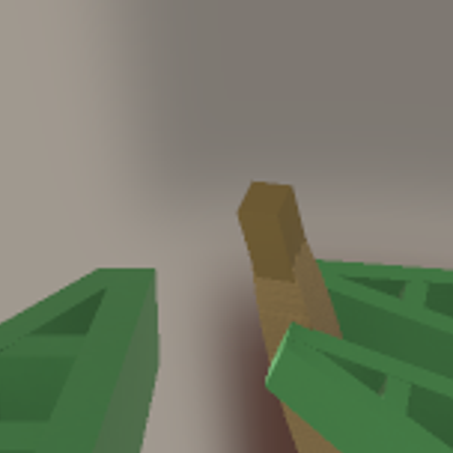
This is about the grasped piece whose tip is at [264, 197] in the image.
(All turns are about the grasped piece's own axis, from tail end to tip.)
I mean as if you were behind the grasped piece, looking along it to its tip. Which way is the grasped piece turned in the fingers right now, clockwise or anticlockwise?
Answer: anticlockwise
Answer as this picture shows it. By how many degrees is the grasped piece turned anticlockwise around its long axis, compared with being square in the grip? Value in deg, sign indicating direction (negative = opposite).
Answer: -9.4
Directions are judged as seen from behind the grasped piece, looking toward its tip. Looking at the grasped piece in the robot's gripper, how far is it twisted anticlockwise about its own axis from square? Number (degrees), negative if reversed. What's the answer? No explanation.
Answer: 9.4
